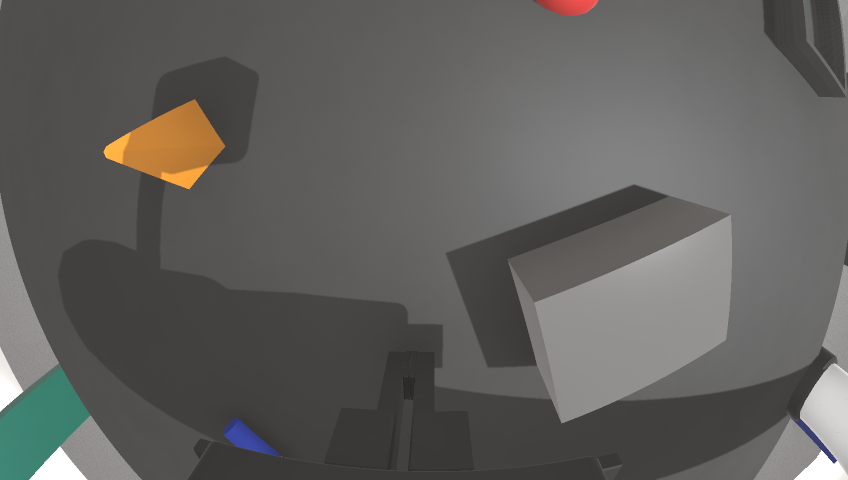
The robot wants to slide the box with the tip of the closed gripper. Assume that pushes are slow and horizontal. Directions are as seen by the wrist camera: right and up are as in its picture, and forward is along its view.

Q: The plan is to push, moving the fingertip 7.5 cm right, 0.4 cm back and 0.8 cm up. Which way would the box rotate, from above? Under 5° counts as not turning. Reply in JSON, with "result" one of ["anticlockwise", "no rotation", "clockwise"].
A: {"result": "anticlockwise"}

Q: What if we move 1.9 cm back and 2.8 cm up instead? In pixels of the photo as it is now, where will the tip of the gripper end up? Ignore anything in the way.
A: (409, 313)

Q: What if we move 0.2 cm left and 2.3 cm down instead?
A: (408, 406)
